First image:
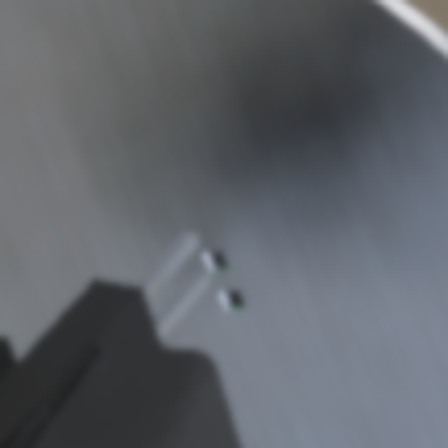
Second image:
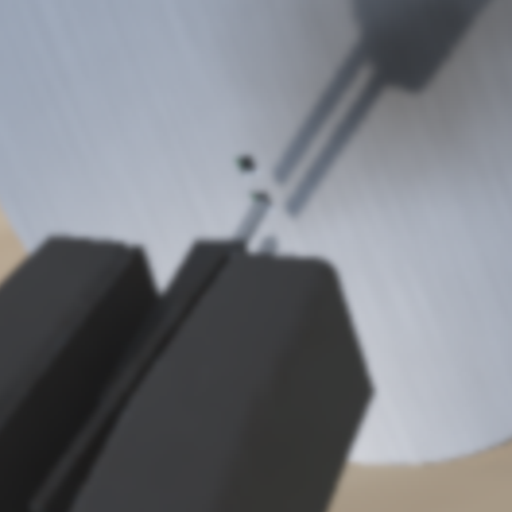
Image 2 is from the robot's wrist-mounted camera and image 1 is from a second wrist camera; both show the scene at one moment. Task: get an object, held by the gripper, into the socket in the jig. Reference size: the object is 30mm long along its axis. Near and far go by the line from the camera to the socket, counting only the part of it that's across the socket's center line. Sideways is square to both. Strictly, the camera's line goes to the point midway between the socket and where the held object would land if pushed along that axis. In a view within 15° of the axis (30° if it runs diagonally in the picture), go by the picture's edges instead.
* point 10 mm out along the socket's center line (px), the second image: (200,253)
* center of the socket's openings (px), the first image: (225,281)

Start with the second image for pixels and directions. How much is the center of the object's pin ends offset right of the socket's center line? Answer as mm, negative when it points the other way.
2.8

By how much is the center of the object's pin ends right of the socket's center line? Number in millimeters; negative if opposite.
2.8
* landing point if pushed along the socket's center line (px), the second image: (273,214)
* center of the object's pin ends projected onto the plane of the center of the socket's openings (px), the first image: (204,248)
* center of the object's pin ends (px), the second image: (266,222)
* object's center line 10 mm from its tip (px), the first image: (126,337)
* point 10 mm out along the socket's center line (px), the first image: (171,358)
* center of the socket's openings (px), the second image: (254,183)

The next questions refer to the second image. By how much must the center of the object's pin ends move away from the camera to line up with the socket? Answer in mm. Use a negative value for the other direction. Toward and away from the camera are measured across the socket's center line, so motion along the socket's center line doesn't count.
-1.3

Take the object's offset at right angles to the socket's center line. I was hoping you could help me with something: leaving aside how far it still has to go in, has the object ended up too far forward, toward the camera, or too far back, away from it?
back
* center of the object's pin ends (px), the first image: (197,257)

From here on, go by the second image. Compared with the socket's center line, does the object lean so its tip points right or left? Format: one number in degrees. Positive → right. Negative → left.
-4

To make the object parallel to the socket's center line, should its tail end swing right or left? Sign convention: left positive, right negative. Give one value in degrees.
4
